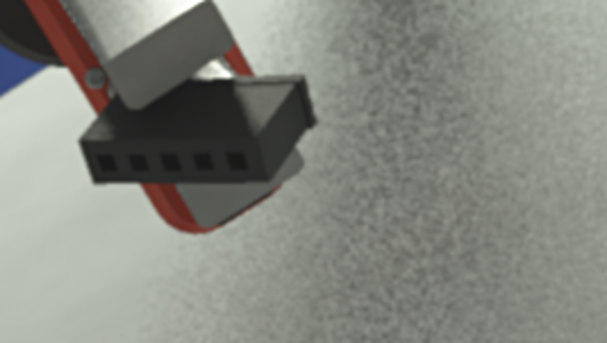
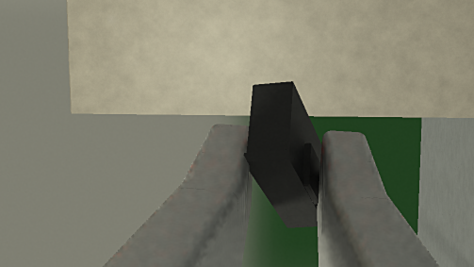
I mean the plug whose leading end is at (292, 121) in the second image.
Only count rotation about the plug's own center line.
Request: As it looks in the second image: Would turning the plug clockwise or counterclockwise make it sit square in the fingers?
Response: clockwise
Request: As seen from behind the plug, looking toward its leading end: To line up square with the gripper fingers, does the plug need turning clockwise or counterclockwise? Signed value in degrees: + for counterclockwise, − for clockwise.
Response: -16
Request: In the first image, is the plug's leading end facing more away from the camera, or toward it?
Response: toward
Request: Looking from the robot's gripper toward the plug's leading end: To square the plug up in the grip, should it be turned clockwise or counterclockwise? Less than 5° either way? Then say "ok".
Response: clockwise
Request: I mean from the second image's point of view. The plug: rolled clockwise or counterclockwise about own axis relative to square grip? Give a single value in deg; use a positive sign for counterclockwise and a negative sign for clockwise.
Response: 16
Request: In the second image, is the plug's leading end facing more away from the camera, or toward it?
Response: away
